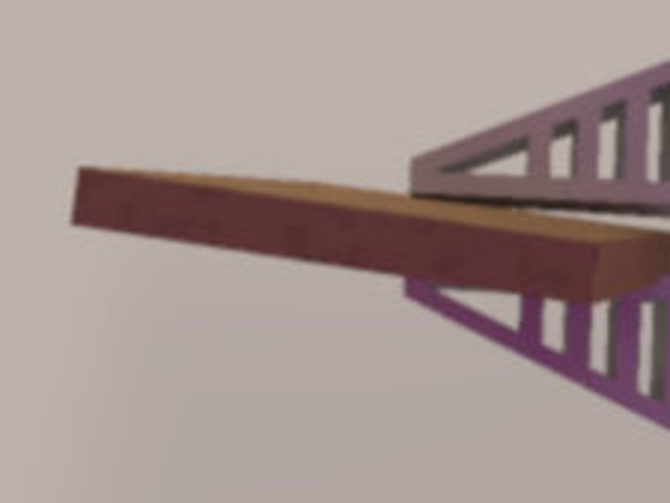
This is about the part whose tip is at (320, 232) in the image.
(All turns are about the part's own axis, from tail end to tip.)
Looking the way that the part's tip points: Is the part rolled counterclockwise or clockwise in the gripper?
Counterclockwise
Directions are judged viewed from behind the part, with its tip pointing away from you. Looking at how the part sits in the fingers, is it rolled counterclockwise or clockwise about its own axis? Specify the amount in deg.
5.7 degrees counterclockwise
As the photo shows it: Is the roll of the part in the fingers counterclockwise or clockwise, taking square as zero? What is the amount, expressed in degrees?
5.7 degrees clockwise
